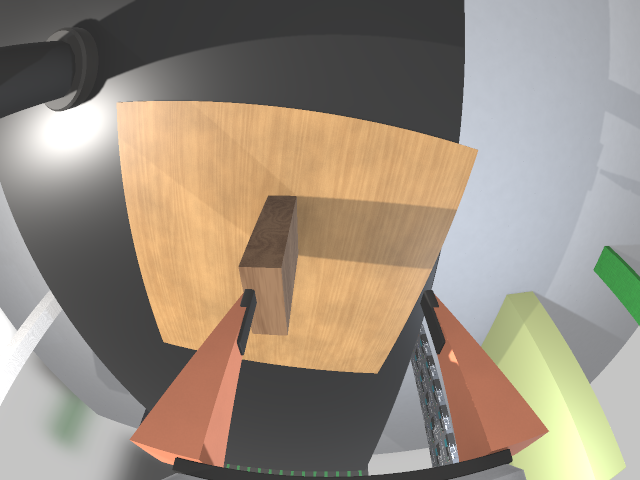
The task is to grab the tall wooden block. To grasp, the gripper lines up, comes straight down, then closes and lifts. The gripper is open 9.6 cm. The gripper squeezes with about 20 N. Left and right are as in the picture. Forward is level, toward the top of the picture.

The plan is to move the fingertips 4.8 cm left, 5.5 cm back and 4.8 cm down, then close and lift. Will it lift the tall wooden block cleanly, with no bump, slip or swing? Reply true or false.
true
